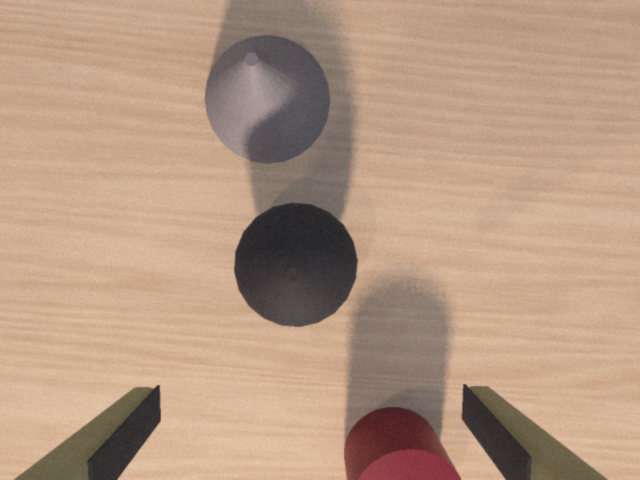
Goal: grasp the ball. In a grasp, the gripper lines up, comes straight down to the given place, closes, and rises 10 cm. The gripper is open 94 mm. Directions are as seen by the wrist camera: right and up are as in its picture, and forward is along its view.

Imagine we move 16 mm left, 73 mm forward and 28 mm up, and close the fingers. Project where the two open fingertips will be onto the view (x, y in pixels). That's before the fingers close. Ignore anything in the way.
[197, 282] and [374, 282]

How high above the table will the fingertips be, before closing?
36 mm

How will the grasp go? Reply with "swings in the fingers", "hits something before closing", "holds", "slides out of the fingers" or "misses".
holds

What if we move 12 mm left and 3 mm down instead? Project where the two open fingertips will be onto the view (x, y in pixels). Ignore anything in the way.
[121, 411] and [423, 409]

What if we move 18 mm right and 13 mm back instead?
[204, 425] and [545, 423]

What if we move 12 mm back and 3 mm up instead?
[138, 415] and [481, 413]

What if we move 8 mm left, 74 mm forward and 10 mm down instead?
[213, 353] and [389, 352]

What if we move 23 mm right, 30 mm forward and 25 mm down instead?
[253, 430] and [486, 428]

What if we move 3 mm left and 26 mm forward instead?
[184, 369] and [424, 368]

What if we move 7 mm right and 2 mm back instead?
[179, 406] and [486, 404]
